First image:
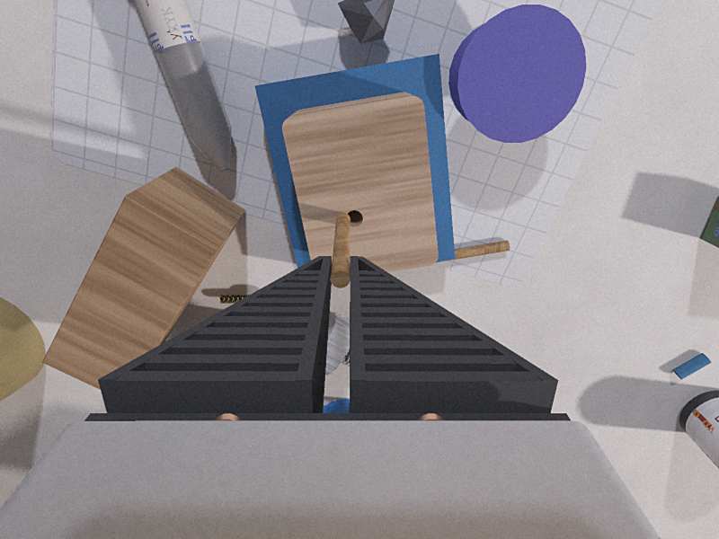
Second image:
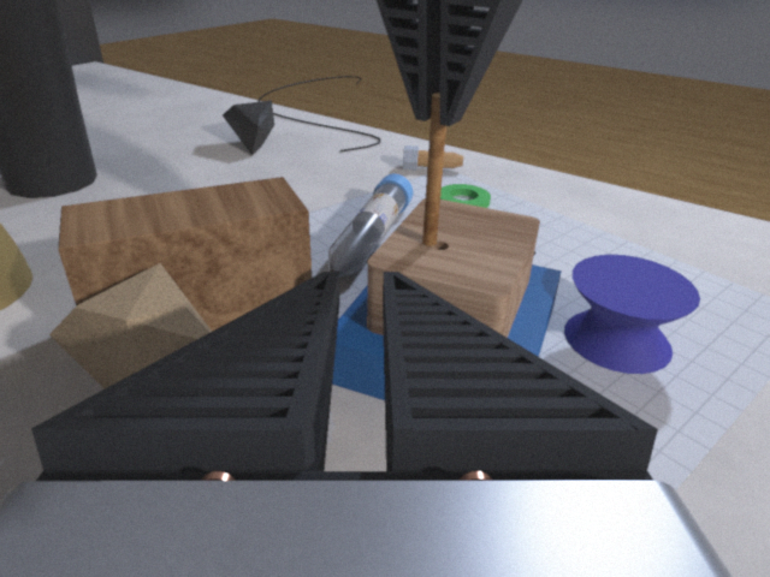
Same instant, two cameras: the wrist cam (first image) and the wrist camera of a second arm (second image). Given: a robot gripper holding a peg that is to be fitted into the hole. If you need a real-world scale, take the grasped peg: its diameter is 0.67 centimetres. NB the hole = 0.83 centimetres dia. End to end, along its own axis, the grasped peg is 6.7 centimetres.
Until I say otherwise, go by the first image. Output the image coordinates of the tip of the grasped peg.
(343, 219)
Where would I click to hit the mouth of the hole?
(354, 218)
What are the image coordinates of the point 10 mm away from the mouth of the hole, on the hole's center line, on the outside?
(354, 225)
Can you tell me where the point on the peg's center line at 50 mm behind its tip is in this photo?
(341, 260)
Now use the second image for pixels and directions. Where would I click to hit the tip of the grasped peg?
(429, 242)
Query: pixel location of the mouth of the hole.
(440, 245)
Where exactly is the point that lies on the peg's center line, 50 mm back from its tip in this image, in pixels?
(437, 136)
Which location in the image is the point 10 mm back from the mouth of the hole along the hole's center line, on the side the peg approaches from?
(441, 226)
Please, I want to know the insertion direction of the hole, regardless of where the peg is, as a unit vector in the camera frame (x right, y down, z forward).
[-0.02, 0.84, 0.54]
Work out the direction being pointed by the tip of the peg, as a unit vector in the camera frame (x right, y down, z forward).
[-0.02, 0.84, 0.54]
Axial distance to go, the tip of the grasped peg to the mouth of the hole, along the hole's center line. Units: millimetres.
0.1 mm
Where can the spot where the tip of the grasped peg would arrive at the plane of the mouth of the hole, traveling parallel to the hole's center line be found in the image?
(429, 242)
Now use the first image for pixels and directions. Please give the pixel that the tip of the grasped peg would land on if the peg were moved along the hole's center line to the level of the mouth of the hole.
(343, 219)
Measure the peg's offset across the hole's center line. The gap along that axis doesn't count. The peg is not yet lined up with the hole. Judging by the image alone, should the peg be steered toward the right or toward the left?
Toward the right
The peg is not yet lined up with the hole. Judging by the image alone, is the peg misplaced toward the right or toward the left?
Toward the left
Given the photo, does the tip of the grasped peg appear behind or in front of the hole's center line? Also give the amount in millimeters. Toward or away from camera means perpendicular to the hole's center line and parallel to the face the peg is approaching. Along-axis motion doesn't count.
behind, 0.5 mm
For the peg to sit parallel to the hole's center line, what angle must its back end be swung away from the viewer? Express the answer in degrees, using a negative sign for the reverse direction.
0.0
